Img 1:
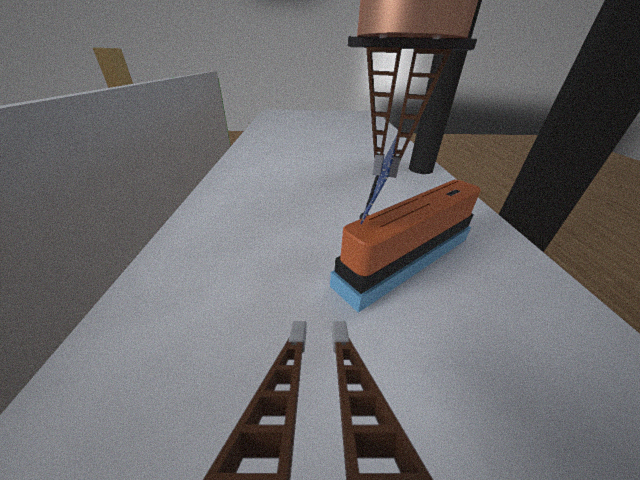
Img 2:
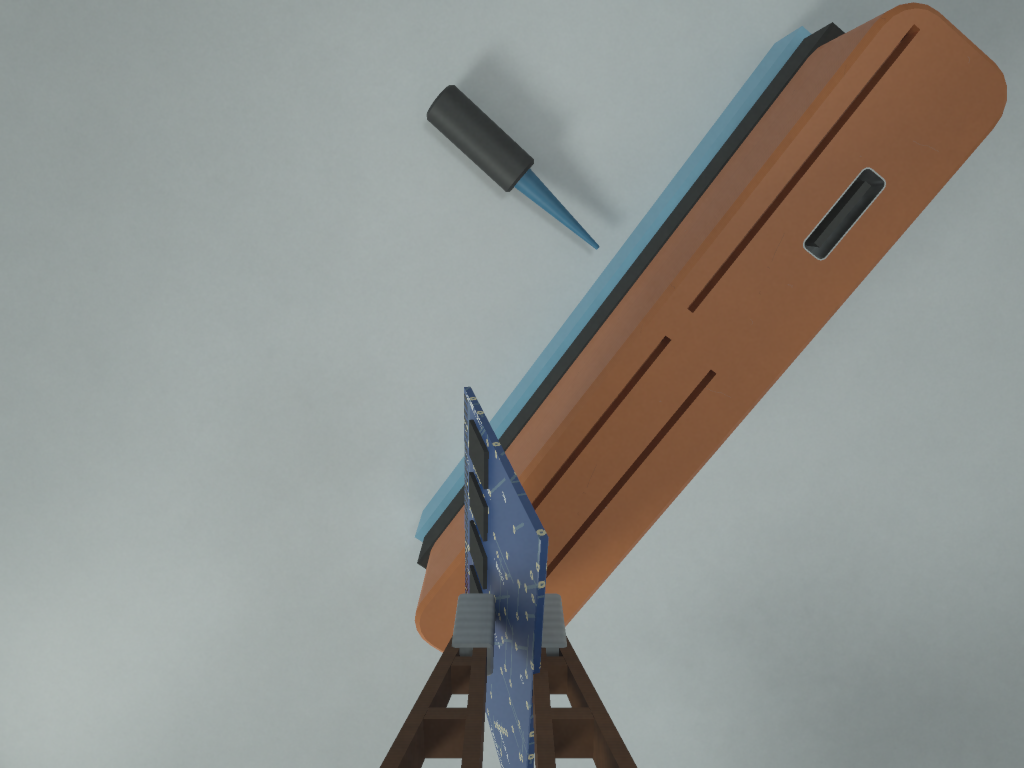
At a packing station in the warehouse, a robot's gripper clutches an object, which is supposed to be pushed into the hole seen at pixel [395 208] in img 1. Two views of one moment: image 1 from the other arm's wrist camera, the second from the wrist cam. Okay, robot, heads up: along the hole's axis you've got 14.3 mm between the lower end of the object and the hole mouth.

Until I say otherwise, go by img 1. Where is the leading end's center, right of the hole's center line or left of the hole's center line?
Left
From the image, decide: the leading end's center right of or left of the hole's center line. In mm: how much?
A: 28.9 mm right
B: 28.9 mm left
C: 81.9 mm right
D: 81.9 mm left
B
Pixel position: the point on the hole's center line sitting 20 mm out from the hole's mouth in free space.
(399, 191)
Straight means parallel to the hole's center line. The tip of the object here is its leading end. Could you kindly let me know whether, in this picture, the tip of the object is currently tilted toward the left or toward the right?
The tip is tilted toward the left.
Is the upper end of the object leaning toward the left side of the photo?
No
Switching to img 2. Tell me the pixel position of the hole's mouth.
(573, 456)
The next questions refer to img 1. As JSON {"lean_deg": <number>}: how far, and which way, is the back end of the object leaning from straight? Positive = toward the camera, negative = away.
{"lean_deg": 12}
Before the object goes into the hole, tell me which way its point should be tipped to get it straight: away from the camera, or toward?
Toward
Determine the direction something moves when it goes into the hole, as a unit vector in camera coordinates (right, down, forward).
[-0.02, 0.81, 0.59]
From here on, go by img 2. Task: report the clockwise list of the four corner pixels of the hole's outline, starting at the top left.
(661, 339), (667, 344), (493, 562), (487, 558)
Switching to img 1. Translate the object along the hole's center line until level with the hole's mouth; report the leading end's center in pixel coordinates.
(367, 210)
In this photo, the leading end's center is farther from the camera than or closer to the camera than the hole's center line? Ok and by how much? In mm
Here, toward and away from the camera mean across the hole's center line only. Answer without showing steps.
Closer, 13.9 mm
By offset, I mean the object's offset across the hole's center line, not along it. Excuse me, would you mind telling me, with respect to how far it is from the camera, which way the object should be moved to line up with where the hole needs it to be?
Farther from the camera
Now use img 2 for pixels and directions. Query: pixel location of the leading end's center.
(467, 526)
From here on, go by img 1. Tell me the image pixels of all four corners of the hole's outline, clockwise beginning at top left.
(369, 219), (416, 198), (418, 199), (370, 219)
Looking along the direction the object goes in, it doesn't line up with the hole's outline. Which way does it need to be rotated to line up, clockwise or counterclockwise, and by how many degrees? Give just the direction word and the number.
clockwise 36
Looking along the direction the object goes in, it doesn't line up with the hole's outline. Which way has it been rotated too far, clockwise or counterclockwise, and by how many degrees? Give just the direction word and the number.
counterclockwise 36
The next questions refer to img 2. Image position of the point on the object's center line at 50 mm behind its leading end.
(523, 682)
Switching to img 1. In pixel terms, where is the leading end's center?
(369, 198)
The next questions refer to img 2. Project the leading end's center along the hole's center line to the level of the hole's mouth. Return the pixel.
(471, 503)
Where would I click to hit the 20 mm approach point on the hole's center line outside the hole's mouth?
(580, 485)
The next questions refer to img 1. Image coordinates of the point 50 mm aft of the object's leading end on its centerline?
(390, 157)
